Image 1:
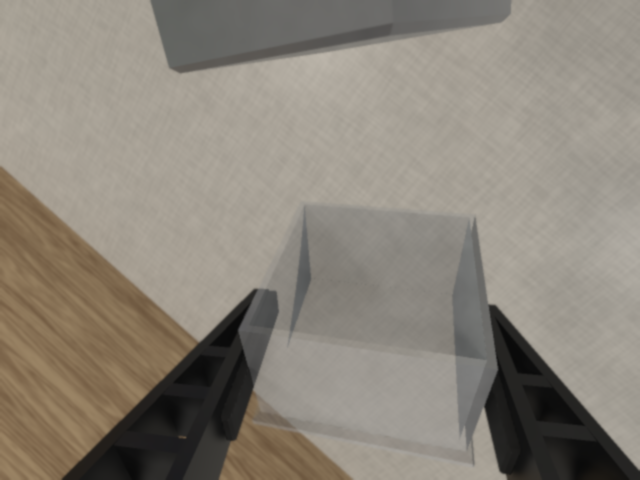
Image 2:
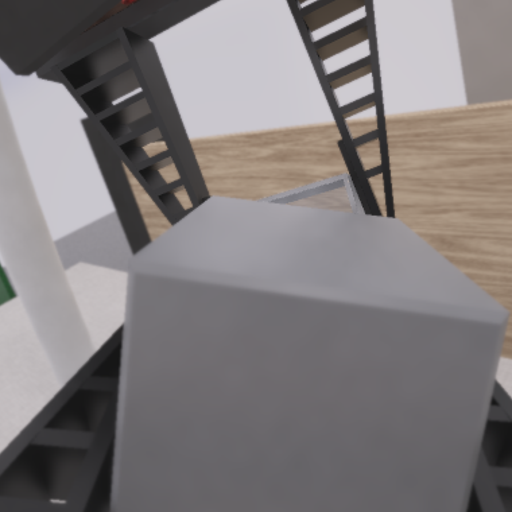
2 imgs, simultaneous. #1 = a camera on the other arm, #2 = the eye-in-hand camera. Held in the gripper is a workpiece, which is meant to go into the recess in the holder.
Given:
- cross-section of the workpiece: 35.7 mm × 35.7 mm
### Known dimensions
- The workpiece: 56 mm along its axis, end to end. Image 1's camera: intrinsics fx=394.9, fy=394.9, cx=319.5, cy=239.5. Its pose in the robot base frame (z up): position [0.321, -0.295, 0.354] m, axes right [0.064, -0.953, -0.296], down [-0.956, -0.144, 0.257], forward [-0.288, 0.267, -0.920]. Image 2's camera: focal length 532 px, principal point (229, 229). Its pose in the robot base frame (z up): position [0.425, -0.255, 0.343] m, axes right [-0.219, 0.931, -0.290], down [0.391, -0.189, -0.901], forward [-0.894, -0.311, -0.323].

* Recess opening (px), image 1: (374, 263)
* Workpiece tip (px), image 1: (344, 47)
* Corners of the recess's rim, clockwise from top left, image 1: (304, 204), (469, 217), (487, 360), (248, 325)
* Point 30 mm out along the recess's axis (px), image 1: (380, 110)
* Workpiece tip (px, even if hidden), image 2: (291, 293)
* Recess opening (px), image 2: (294, 265)
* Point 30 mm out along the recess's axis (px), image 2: (267, 277)
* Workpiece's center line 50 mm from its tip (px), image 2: (288, 427)
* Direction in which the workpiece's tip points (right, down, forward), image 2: [0.12, -0.18, 0.98]
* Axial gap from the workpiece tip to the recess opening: 38 mm
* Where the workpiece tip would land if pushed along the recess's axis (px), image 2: (319, 273)
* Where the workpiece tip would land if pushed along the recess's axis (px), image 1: (346, 248)
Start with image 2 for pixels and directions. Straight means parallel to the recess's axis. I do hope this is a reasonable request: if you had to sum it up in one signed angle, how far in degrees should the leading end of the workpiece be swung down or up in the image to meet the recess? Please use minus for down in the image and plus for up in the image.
-8.7°
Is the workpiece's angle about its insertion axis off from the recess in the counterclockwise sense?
No.
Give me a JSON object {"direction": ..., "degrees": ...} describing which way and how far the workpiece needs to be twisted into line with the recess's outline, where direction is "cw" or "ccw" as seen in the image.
{"direction": "ccw", "degrees": 24.3}
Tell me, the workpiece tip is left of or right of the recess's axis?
Right
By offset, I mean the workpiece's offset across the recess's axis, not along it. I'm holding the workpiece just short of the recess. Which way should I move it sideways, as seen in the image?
Left.
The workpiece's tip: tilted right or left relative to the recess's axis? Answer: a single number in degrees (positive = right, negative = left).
-10.9
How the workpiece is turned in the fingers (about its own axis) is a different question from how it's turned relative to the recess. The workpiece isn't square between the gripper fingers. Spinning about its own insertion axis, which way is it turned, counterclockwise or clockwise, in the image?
clockwise
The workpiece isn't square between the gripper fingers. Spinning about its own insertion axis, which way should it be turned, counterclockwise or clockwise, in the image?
counterclockwise
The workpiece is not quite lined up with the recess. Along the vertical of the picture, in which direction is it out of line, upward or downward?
Downward
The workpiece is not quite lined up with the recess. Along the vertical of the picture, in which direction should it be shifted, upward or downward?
Upward
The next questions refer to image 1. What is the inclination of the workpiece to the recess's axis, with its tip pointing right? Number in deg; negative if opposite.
6.5
